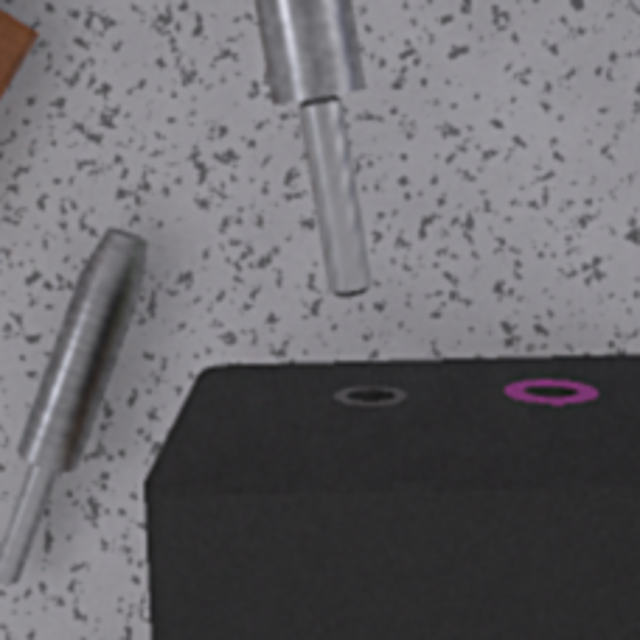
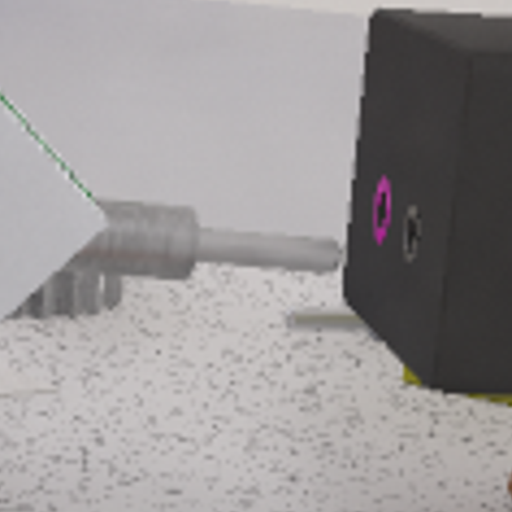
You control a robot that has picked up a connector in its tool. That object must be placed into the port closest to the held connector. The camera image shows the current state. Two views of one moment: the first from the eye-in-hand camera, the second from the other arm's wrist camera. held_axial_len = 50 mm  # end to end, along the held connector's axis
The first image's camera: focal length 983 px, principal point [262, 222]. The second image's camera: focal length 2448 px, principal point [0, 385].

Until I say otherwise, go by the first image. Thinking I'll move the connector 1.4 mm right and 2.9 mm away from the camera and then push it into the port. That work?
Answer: Not yet. That move goes the wrong way. Tilt the connector's rear end 7° right and 4° away from the camera, pivoting on its tip. Shift the connector 1.4 mm right and 2.9 mm towards the camera. Then slide it straight in.
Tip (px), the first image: [351, 293]
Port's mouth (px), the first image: [370, 396]
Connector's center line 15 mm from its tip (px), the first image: [324, 130]
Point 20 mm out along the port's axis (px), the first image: [364, 170]
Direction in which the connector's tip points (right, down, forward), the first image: [0.17, 0.98, 0.12]
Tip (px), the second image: [336, 257]
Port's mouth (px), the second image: [411, 233]
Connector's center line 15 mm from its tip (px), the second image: [212, 246]
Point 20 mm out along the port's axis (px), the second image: [241, 224]
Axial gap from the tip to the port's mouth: 8.8 mm
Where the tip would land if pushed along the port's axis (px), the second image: [411, 261]
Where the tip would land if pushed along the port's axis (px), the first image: [354, 388]
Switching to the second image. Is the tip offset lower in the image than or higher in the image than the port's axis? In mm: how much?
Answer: 3.2 mm lower
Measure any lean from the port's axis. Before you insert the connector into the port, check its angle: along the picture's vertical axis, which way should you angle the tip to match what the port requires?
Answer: Up
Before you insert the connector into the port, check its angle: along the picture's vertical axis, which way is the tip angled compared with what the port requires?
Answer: Down
